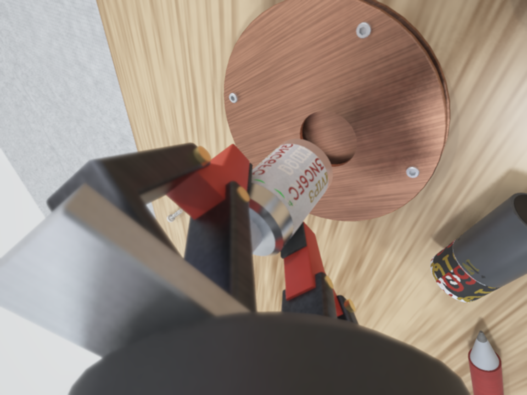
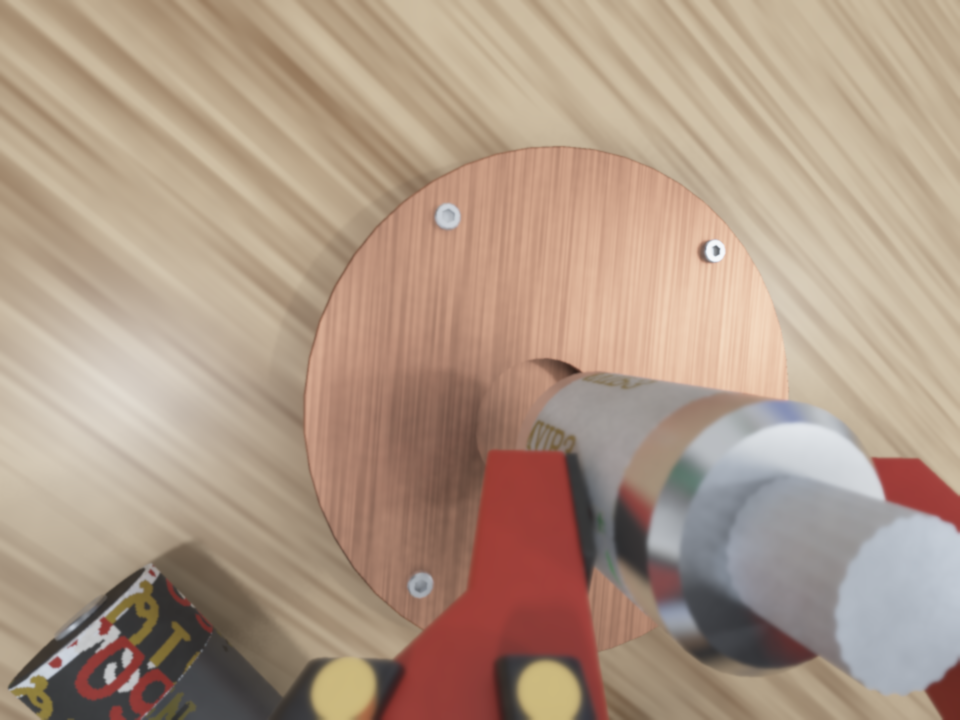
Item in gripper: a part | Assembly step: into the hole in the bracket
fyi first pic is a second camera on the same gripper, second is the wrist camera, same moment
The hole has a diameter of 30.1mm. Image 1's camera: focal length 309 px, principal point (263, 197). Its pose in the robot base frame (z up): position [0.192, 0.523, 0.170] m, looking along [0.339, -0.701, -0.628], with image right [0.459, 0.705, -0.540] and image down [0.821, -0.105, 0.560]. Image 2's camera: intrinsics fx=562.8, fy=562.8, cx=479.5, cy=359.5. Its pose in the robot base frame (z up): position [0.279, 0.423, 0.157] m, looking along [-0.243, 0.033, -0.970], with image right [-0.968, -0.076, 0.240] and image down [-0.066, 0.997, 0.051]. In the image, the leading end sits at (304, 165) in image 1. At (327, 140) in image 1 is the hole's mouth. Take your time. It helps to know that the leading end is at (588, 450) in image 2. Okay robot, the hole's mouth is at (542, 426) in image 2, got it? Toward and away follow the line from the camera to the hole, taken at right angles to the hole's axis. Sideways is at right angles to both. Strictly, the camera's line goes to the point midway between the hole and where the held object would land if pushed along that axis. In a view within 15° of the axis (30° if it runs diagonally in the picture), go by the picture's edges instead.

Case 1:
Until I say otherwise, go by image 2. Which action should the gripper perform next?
It's lined up and straight, so guide it straight in.
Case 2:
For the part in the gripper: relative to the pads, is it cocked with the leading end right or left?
left
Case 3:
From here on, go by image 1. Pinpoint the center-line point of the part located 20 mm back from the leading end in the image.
(282, 190)
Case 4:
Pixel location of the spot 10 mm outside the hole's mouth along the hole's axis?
(318, 149)
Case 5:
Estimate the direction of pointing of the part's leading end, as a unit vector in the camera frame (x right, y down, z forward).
[0.54, -0.56, 0.63]
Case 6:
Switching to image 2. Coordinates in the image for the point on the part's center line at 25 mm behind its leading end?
(669, 489)
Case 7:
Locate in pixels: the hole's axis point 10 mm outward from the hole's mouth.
(560, 435)
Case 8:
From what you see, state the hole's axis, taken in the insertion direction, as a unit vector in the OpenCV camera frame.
[-0.24, -0.05, 0.97]
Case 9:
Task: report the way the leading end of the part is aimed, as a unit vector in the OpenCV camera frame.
[-0.24, -0.05, 0.97]
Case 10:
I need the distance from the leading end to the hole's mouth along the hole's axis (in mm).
24.5
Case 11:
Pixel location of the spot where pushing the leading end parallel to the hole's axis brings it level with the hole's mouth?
(540, 427)
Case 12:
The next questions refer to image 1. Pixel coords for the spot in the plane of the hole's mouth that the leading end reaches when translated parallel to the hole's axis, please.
(327, 141)
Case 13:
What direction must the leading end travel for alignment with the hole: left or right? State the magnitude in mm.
0.5 mm left
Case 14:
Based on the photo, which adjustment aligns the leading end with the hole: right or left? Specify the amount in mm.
0.5 mm left
